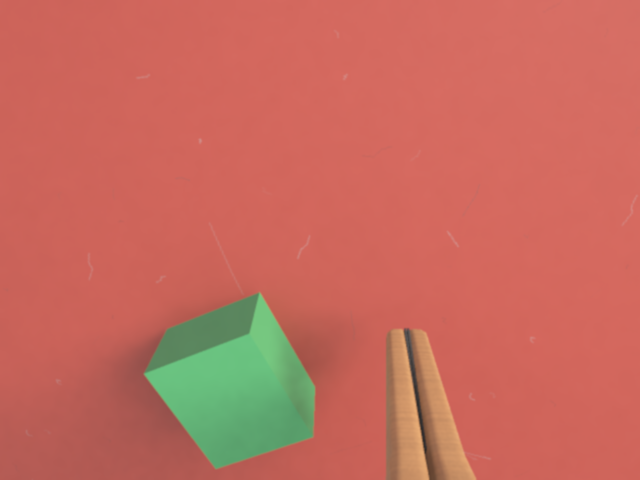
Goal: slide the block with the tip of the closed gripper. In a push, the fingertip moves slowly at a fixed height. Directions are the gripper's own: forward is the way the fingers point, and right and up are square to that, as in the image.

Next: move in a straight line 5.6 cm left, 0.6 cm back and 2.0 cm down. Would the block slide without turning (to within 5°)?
No.
